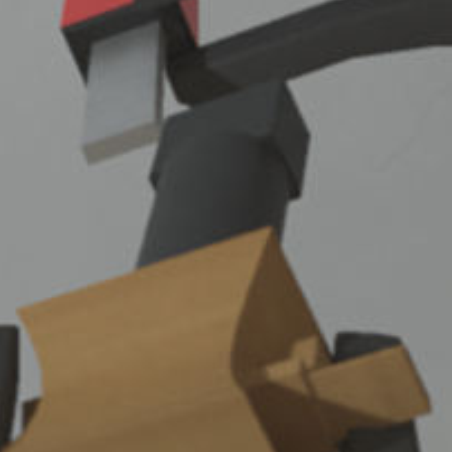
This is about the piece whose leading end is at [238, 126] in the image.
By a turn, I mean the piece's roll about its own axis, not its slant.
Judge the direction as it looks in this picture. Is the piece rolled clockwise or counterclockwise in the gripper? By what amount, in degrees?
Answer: 25° counterclockwise
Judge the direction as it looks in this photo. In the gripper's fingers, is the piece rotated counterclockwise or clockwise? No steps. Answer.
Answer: Counterclockwise
